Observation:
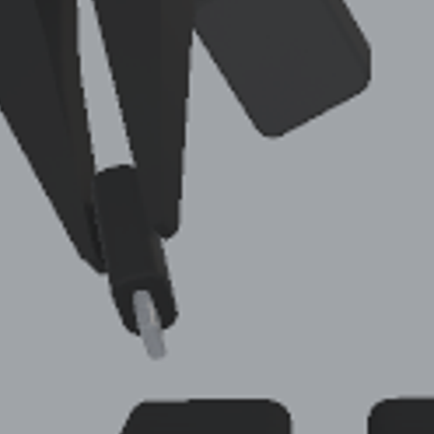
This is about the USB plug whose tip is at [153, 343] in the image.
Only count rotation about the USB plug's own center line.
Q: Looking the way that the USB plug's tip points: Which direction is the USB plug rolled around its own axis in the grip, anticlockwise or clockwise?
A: anticlockwise
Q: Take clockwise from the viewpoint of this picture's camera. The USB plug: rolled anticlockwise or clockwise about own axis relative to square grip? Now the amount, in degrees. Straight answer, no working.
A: clockwise, 19°
